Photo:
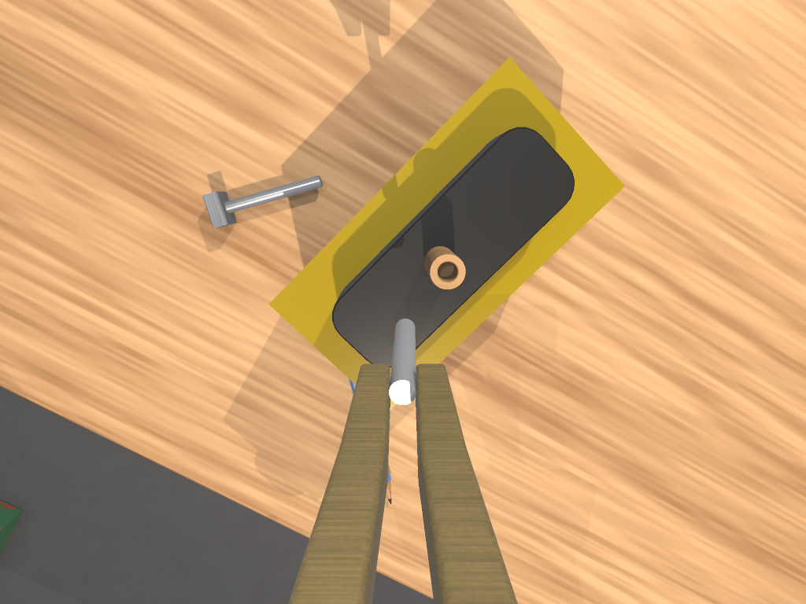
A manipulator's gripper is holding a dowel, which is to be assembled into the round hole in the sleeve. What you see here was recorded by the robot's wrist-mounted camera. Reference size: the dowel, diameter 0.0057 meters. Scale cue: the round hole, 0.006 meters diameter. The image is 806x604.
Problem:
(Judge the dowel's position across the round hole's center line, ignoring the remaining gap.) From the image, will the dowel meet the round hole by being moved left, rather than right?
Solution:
No
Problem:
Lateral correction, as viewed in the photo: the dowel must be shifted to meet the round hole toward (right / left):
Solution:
Right
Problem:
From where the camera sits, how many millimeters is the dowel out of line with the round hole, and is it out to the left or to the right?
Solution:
12.7 mm, to the left
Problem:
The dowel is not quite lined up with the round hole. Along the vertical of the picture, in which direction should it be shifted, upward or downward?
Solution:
Upward
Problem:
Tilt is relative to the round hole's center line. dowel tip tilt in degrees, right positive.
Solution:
2
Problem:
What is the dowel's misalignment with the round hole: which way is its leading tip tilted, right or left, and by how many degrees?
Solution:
Right, 2 degrees
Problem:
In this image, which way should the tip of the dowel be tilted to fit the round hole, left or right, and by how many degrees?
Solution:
Left, 2 degrees
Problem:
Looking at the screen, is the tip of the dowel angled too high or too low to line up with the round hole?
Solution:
Too high
